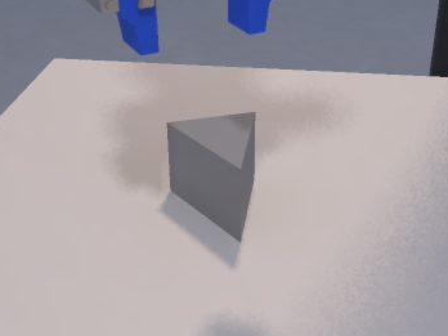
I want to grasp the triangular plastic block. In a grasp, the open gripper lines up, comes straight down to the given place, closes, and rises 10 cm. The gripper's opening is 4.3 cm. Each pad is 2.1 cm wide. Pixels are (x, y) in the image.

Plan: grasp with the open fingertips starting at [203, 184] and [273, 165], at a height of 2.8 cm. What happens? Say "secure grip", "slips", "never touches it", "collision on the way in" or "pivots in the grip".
secure grip
